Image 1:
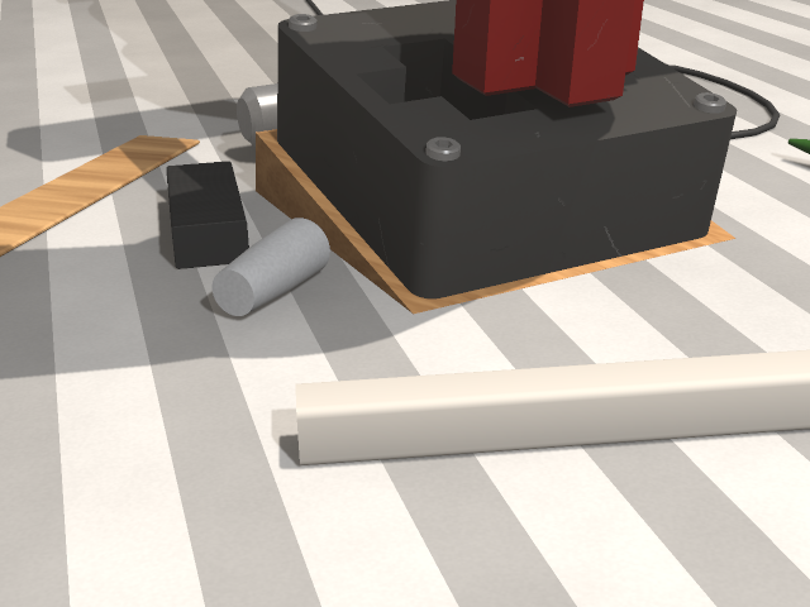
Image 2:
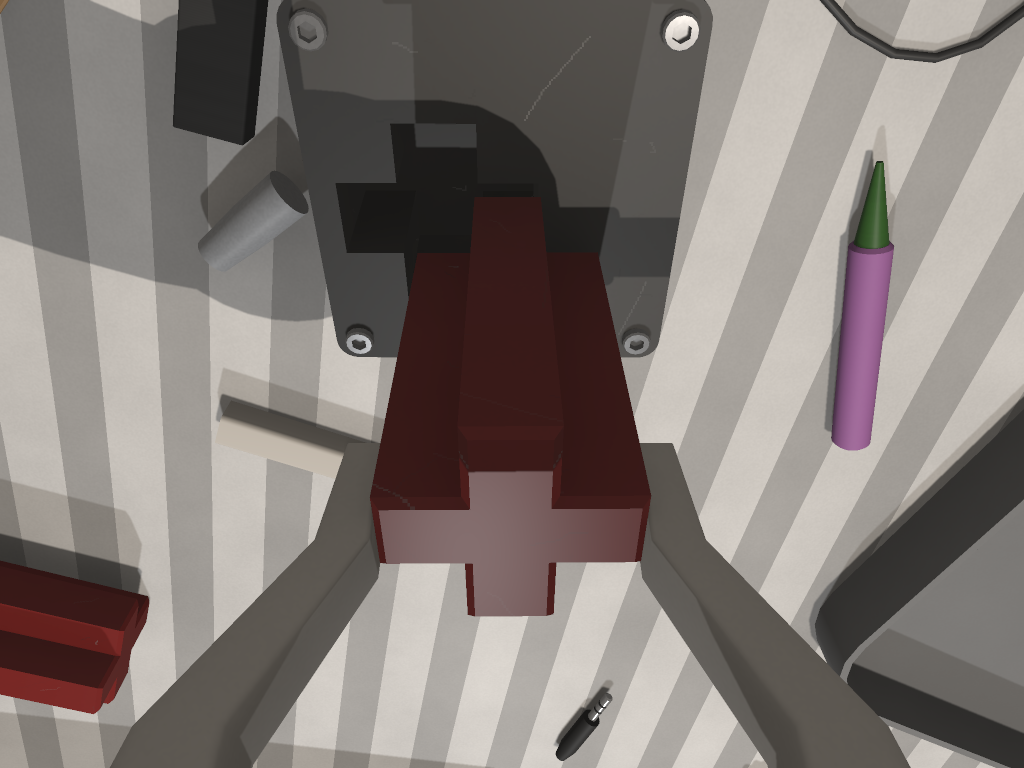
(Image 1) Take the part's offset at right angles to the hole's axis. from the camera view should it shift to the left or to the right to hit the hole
to the left
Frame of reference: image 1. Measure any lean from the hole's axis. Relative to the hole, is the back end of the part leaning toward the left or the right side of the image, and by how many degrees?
Toward the left side, 2 degrees
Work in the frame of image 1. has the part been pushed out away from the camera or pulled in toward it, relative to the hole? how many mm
pulled in toward the camera, 2.6 mm
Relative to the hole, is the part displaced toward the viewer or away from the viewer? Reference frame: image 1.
Toward the viewer
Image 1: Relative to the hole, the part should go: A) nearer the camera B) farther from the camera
B
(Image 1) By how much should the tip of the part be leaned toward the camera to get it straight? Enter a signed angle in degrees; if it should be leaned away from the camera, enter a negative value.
-4°
